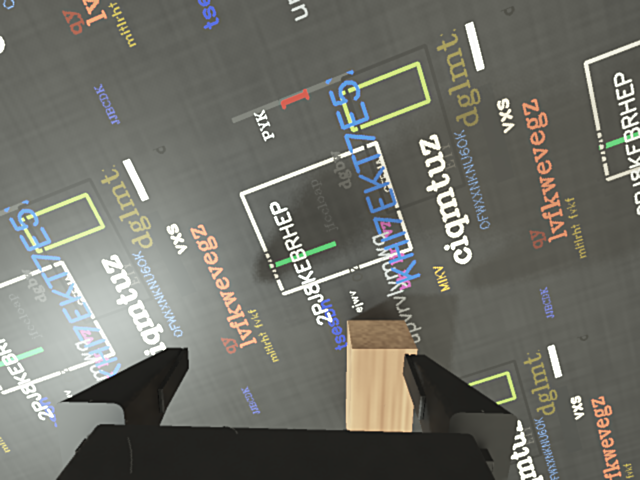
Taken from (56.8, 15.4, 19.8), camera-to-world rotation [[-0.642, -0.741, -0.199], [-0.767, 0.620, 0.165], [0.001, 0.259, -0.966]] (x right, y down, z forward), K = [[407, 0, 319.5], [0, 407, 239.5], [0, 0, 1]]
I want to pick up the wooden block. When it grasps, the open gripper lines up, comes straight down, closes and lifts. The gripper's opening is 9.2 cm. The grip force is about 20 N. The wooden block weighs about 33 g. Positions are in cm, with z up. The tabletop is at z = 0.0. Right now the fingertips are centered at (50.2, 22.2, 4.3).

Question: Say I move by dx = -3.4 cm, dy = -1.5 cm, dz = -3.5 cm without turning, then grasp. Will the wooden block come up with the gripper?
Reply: Yes.
